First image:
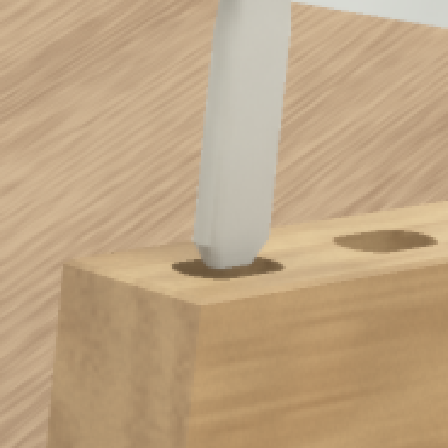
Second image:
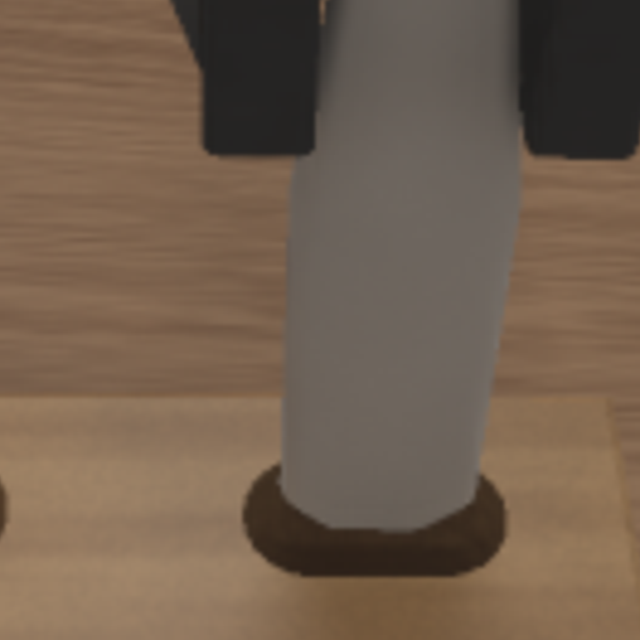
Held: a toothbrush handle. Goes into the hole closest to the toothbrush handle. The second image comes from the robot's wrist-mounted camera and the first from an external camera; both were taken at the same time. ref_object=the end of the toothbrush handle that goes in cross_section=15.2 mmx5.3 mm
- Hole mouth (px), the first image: [228, 266]
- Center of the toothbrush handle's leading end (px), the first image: [228, 263]
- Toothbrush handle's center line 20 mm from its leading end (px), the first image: [241, 139]
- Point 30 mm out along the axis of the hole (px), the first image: [247, 79]
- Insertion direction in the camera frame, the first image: [-0.16, 0.95, 0.27]
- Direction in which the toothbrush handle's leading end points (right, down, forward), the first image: [-0.16, 0.95, 0.27]
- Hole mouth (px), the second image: [375, 515]
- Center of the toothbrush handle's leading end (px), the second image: [375, 512]
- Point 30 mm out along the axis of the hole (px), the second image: [398, 266]
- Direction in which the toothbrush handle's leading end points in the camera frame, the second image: [-0.02, 0.73, 0.68]
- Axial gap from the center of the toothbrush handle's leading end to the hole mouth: 0.5 mm
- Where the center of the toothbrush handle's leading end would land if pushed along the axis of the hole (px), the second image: [375, 515]
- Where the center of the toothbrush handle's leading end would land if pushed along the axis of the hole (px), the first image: [228, 266]
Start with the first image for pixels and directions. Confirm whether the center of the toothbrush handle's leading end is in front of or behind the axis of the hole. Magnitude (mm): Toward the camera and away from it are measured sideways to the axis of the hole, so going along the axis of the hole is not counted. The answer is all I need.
0.0 mm
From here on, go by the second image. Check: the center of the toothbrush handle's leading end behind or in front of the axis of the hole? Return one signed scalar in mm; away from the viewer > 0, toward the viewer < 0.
0.0
